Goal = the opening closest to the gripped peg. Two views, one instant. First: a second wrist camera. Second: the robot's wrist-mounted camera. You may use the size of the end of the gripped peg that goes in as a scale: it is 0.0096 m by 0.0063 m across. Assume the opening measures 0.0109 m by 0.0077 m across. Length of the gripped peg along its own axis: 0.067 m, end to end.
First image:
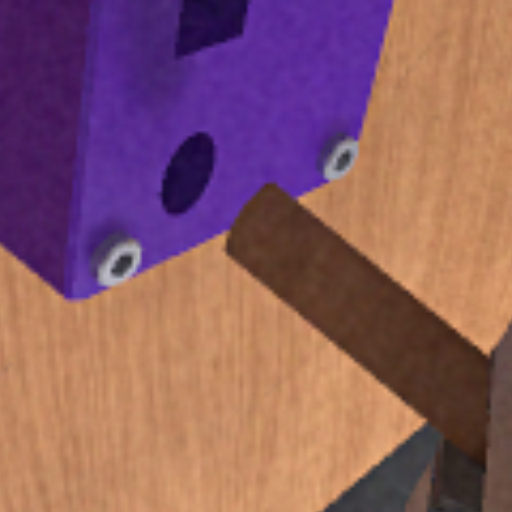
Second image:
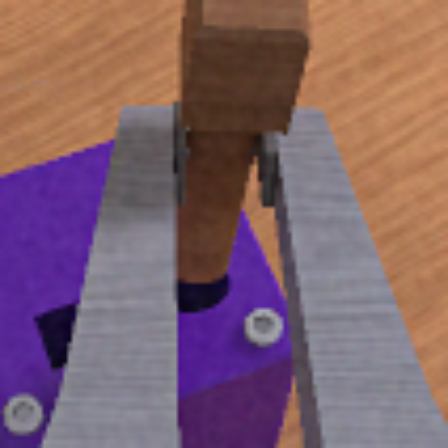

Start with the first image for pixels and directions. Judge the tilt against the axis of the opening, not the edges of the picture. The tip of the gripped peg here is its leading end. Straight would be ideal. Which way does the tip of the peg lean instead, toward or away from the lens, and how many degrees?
Toward the lens, 4°

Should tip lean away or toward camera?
away

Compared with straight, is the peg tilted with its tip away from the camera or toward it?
It's tilted with its tip toward the camera.

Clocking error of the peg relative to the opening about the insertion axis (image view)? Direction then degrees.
CW 22 deg

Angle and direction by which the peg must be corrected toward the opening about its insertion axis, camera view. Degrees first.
22° counterclockwise

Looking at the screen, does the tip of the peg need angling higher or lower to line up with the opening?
Lower

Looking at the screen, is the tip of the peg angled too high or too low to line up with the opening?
Too high
